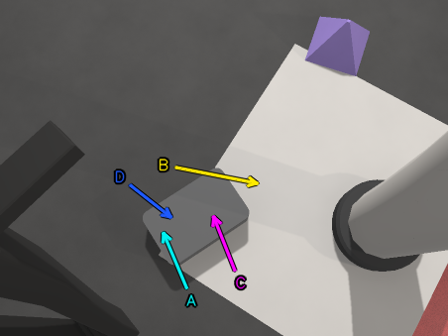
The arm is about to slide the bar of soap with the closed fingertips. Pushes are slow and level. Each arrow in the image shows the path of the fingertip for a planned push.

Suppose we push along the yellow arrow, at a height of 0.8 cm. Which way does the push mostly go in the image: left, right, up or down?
right

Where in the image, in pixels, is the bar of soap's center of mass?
(197, 216)

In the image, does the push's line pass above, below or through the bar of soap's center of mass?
Above it

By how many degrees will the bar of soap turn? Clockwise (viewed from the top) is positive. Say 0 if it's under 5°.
24
